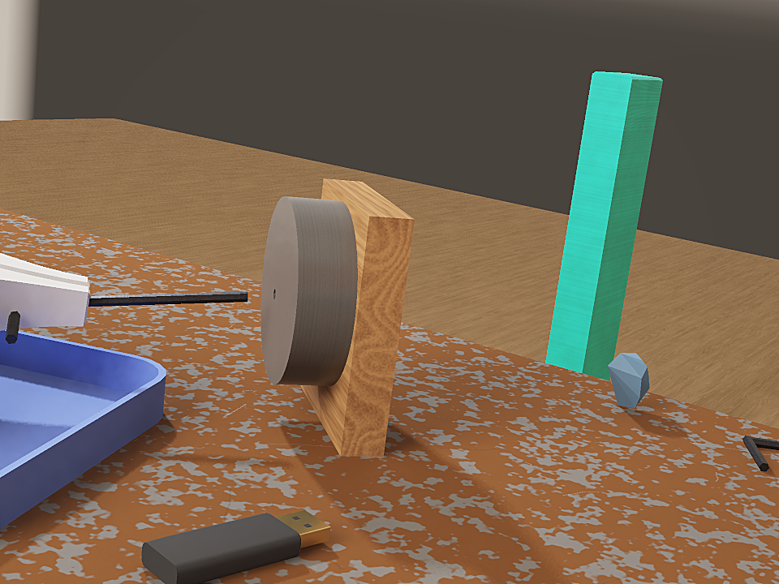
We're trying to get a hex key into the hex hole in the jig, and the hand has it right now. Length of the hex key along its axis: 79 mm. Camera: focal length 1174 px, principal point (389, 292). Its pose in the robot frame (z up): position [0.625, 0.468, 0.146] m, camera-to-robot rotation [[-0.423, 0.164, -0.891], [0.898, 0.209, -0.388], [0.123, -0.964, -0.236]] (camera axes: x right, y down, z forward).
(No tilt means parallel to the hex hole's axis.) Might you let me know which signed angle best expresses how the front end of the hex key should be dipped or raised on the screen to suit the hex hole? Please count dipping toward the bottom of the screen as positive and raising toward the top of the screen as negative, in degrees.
+5°
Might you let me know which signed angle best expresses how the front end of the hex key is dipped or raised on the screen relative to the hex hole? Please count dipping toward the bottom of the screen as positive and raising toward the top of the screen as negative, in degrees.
-5°
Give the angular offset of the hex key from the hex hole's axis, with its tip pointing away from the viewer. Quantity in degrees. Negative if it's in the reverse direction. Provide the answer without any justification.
-3
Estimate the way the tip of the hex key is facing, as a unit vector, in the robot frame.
[-0.63, 0.77, 0.09]
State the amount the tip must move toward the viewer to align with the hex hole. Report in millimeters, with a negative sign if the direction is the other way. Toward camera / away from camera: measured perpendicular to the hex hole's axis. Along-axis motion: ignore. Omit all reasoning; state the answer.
2
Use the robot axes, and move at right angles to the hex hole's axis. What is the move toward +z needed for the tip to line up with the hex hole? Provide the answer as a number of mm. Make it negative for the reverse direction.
2
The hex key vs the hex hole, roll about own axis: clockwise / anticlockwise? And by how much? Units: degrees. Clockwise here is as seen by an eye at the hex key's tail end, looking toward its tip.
Hard to tell from this view: somewhere between 43° clockwise and 2° anticlockwise. A closer look or another angle would help.
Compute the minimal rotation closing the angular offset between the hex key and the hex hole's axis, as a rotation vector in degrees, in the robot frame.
[-4, -3, 2]
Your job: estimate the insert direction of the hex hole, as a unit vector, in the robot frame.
[-0.65, 0.76, 0.00]
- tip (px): (247, 296)
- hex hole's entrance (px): (274, 294)
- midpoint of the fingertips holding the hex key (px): (87, 301)
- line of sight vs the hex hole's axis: 79°
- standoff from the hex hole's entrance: 9 mm
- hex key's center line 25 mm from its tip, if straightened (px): (175, 292)
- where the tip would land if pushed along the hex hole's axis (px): (273, 298)
